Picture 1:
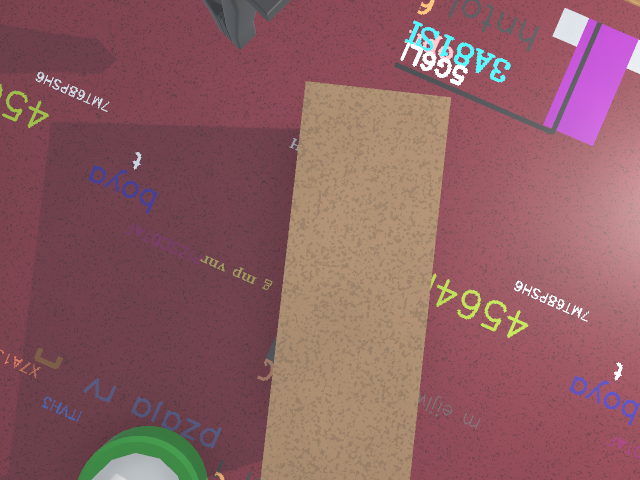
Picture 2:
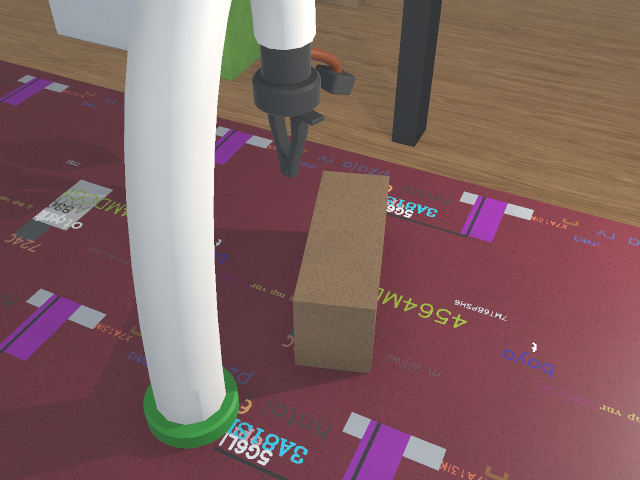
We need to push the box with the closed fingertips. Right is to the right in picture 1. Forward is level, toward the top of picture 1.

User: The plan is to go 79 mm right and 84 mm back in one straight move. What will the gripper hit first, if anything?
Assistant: The box
